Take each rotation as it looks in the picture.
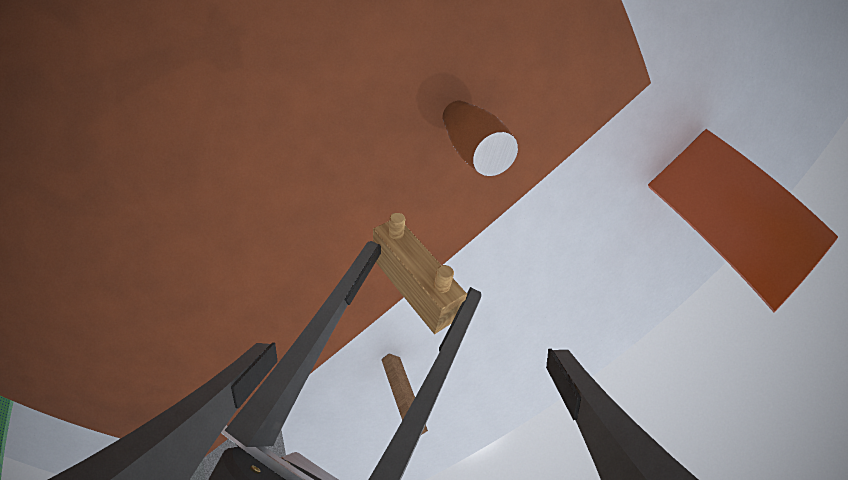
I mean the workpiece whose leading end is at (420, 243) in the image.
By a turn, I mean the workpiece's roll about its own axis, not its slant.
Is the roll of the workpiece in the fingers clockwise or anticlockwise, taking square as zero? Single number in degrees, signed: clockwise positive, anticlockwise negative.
26.1

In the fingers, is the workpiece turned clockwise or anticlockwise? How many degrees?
Clockwise, 26.1°

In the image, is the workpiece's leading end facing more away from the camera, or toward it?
Toward
